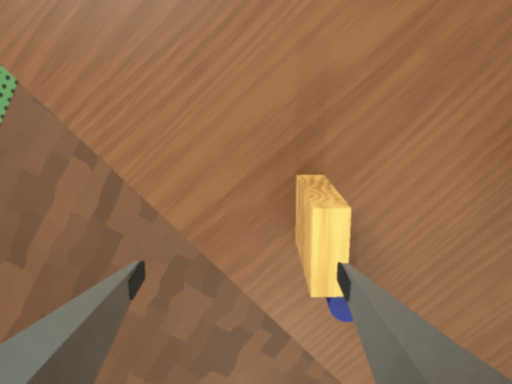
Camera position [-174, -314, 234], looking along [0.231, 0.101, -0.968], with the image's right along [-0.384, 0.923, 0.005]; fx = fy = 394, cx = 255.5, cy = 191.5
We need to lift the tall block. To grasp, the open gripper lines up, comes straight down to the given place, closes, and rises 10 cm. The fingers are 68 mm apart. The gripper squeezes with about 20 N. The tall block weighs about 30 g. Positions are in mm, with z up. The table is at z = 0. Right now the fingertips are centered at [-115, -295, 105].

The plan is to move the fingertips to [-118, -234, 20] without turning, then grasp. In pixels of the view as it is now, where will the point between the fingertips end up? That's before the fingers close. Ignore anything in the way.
[345, 237]

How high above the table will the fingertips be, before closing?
20 mm

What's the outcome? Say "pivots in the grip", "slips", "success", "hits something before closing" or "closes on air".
success

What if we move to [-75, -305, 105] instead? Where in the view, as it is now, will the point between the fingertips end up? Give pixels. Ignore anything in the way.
[175, 349]

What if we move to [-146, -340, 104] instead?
[149, 139]
